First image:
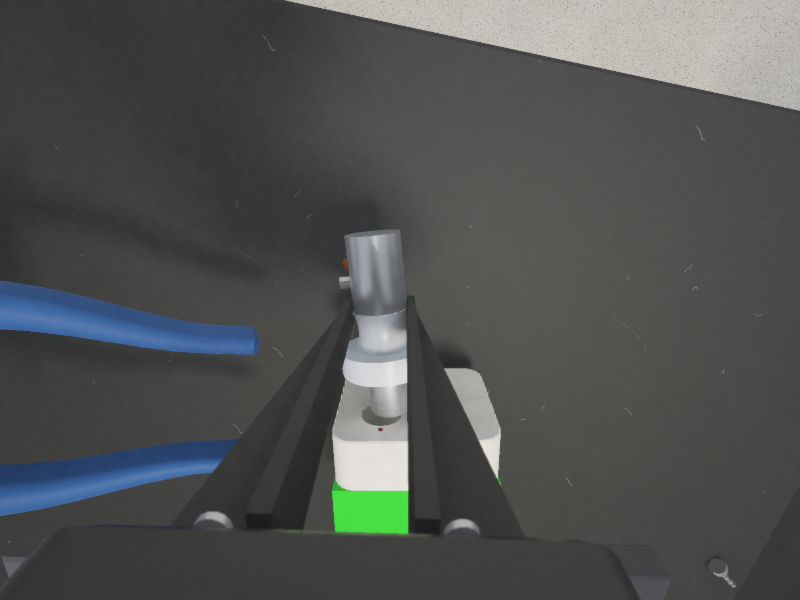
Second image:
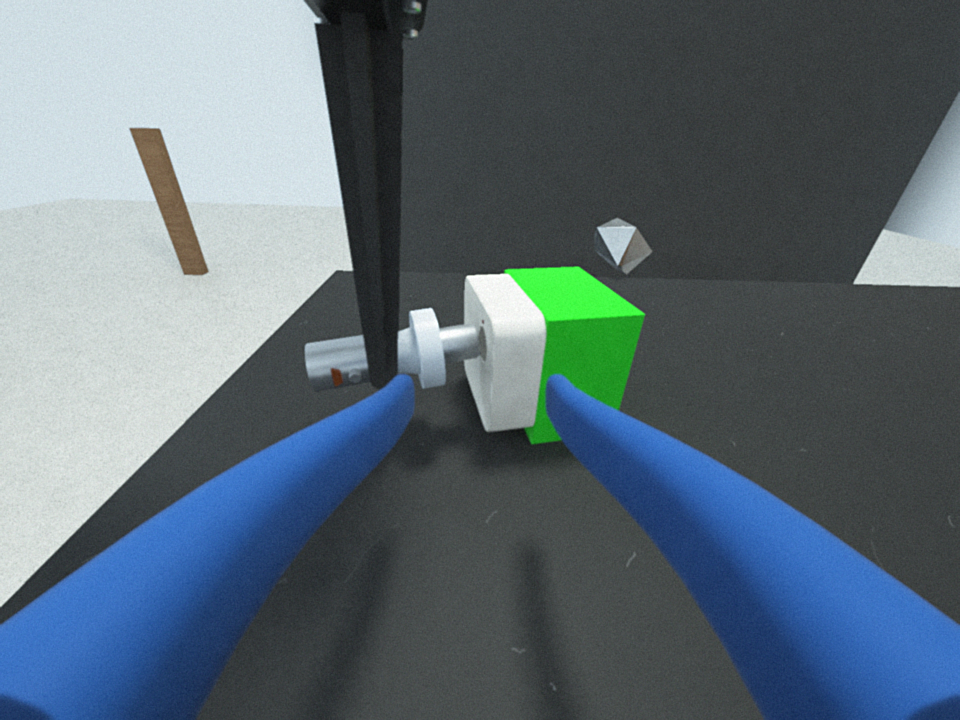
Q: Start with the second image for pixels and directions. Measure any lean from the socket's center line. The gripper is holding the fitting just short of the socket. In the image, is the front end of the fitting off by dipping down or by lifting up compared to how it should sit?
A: up
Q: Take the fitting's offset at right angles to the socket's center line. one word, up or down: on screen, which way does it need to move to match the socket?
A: down
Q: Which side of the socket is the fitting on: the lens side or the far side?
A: the far side
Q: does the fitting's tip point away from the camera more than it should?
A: yes
